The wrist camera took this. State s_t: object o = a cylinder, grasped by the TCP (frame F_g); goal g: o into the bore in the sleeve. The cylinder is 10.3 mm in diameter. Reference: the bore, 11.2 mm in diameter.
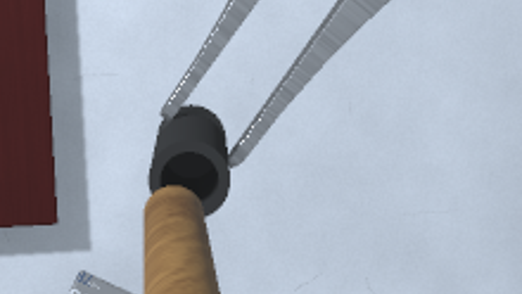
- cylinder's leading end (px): (173, 215)
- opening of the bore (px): (189, 180)
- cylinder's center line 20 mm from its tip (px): (176, 244)
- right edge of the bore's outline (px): (219, 180)
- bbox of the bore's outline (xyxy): [160, 151, 219, 209]
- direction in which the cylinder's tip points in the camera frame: [-0.09, -0.23, 0.97]
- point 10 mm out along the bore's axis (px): (189, 191)
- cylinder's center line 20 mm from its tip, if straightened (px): (170, 243)
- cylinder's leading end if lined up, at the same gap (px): (188, 208)
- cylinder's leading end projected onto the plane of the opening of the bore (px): (176, 186)
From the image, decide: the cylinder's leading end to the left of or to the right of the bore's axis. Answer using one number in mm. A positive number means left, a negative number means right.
3
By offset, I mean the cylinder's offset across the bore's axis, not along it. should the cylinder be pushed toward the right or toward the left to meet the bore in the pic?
toward the right
